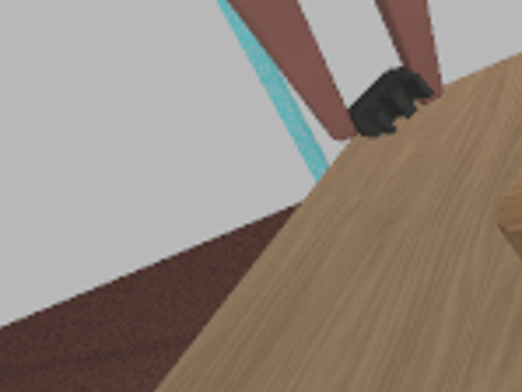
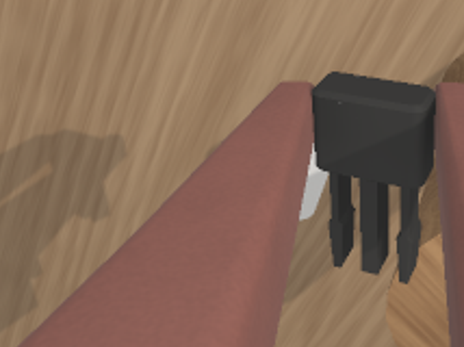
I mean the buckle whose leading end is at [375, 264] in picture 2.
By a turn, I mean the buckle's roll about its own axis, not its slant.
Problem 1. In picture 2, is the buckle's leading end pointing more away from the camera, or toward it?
Away
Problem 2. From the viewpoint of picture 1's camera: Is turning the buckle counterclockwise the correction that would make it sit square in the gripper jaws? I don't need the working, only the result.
No
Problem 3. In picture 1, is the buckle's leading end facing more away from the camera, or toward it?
Toward
